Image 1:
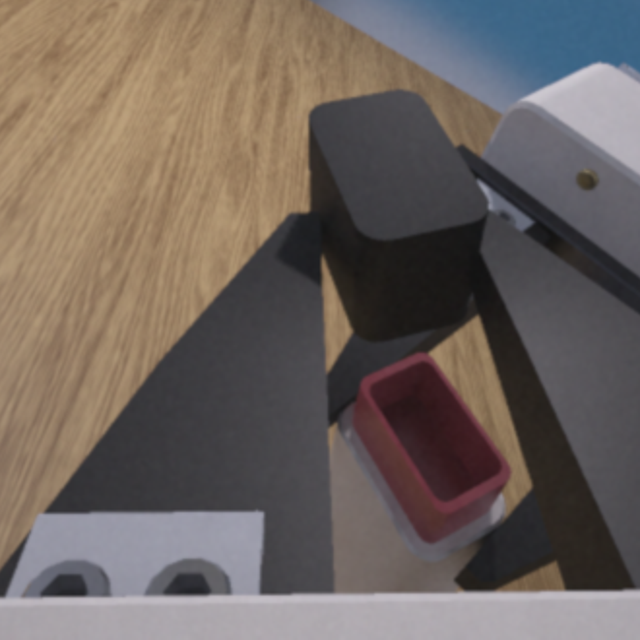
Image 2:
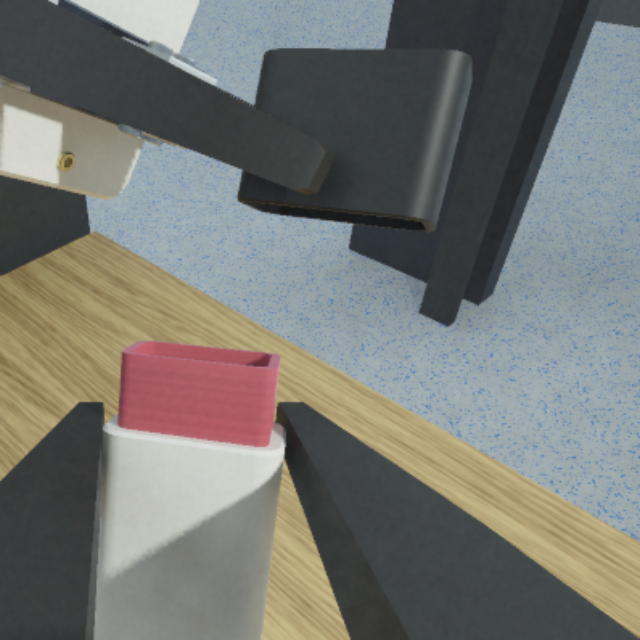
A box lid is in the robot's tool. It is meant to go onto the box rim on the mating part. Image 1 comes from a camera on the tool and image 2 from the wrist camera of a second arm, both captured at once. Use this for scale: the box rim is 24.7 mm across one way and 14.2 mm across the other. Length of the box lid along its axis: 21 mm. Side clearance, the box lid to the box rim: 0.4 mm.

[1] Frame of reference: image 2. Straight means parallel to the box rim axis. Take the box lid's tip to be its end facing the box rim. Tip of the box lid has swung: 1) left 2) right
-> 1
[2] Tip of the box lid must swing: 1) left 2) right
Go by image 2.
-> 2
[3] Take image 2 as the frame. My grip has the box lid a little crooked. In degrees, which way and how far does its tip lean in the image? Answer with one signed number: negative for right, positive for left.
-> 5°
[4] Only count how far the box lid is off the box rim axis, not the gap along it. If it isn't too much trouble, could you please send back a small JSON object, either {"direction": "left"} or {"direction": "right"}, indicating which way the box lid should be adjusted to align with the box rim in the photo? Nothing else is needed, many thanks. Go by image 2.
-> {"direction": "left"}
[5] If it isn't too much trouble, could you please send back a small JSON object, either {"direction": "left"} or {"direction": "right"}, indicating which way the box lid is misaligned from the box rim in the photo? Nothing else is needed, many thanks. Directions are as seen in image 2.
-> {"direction": "right"}
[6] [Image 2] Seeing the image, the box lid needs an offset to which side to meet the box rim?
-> The left
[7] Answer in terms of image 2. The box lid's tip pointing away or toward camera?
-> toward
